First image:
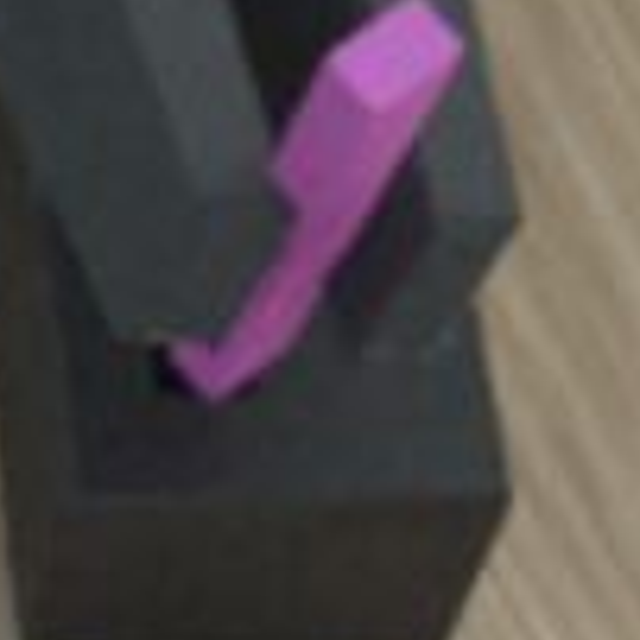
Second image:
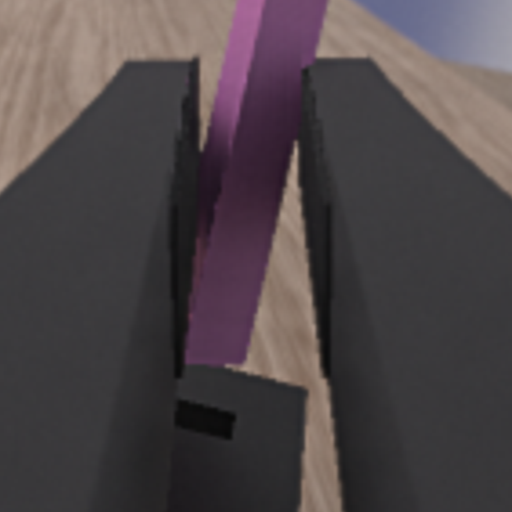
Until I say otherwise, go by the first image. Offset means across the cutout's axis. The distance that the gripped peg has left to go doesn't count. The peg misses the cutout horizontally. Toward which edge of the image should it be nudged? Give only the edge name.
left
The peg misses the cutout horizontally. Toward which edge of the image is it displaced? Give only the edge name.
right
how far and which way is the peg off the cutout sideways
1.4 mm right
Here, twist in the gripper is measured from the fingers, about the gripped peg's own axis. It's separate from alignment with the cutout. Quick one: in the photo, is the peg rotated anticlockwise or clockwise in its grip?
It's rotated anticlockwise in its grip.
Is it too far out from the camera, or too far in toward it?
Too far in toward the camera, 1.5 mm.
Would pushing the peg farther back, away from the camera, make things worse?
No
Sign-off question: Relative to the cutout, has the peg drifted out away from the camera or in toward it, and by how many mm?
In toward the camera, 1.5 mm
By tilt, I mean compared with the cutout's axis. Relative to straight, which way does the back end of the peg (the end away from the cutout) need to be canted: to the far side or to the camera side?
Far side
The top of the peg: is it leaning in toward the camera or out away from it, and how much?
In toward the camera, 11 degrees
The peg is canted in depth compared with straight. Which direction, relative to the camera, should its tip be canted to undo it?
Toward the camera
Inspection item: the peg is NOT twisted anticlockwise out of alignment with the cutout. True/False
False
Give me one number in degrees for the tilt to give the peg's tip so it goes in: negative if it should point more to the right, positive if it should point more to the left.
-5°
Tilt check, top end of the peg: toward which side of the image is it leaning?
Right
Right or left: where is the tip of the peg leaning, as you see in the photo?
left
